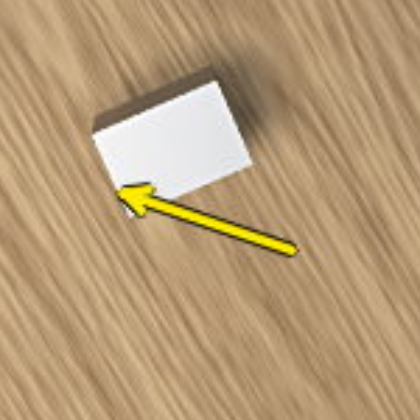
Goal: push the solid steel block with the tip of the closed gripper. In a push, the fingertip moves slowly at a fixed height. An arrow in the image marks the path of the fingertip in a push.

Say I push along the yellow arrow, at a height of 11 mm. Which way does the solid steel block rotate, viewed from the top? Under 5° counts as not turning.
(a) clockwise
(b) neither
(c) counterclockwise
a
